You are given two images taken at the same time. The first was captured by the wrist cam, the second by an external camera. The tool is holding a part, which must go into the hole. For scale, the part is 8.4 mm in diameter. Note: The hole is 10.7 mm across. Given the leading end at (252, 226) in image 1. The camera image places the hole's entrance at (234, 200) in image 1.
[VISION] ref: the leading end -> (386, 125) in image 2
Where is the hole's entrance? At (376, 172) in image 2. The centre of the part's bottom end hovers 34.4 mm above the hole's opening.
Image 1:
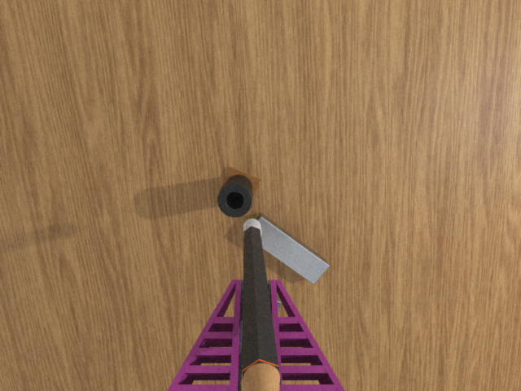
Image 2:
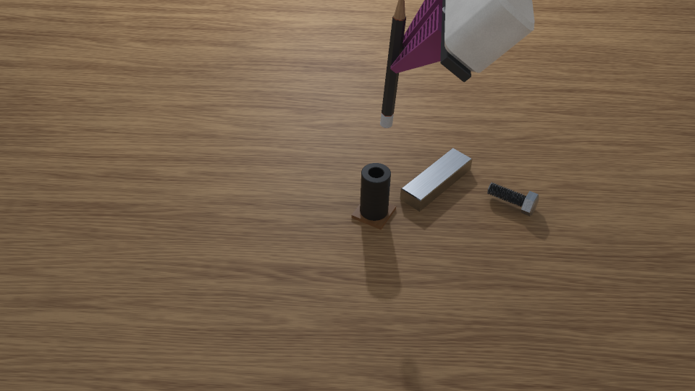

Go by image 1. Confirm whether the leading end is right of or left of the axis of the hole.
Right
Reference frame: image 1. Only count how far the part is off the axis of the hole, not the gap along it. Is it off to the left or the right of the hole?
right
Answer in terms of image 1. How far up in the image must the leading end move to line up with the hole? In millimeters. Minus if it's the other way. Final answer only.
4.5
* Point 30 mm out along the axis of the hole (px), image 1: (230, 214)
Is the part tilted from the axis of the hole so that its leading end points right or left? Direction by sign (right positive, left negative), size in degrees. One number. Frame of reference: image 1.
-2
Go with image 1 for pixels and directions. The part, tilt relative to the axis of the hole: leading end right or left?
Left
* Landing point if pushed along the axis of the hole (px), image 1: (252, 208)
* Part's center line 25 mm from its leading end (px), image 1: (253, 248)
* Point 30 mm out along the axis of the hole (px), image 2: (378, 140)
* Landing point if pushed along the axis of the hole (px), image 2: (383, 162)
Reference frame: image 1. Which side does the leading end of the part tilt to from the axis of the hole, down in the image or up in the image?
Up
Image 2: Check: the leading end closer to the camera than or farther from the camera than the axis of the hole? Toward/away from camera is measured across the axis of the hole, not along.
Farther
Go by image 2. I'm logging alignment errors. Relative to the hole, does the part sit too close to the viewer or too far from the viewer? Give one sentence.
It sits too far from the viewer.
